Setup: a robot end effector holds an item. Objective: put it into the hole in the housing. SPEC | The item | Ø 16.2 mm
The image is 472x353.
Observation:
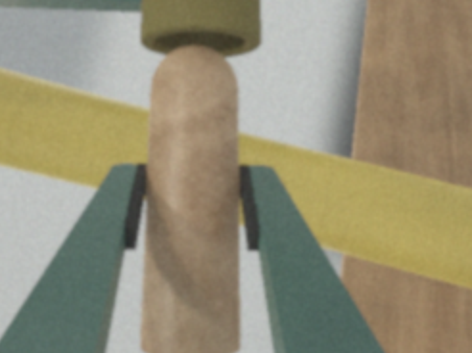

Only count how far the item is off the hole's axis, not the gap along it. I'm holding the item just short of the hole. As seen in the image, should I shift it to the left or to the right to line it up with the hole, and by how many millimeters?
To the right, 1.0 mm
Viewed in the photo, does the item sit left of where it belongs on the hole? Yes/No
Yes
